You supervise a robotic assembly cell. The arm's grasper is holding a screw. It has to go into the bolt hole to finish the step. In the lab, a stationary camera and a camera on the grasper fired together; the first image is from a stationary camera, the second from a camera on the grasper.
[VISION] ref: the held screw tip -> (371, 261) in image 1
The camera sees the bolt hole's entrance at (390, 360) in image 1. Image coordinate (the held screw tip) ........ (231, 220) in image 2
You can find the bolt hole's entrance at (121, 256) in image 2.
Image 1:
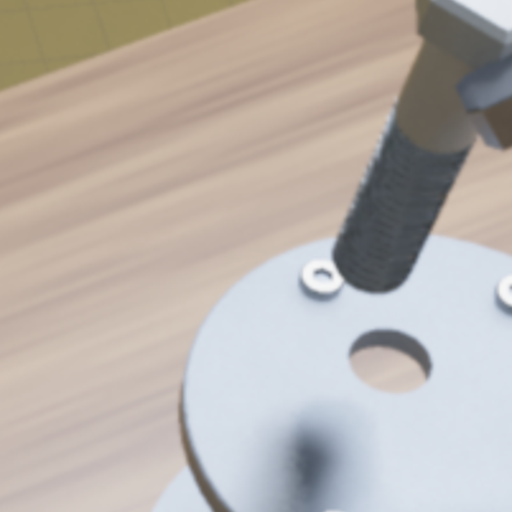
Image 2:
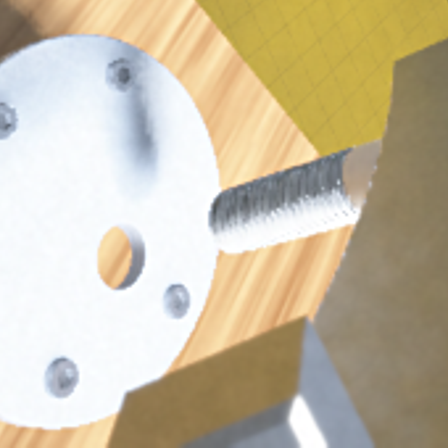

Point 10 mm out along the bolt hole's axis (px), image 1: (404, 315)
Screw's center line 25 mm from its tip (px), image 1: (416, 162)
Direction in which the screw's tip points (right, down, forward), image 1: [-0.14, 0.45, 0.88]
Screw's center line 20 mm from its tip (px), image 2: (302, 199)
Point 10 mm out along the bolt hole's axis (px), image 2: (156, 254)
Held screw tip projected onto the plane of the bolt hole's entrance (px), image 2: (146, 228)
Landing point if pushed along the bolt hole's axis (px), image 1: (339, 369)
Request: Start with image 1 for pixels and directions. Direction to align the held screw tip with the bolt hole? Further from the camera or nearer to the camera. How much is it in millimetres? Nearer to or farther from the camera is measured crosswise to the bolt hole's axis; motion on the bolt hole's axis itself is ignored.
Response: 4.3 mm further
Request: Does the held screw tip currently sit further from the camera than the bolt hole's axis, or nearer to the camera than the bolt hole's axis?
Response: Nearer
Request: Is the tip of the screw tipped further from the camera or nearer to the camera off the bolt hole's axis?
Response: Further
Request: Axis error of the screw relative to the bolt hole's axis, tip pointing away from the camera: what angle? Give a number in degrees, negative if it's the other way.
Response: 7
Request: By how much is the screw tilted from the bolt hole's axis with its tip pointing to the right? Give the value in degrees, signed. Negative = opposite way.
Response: -5
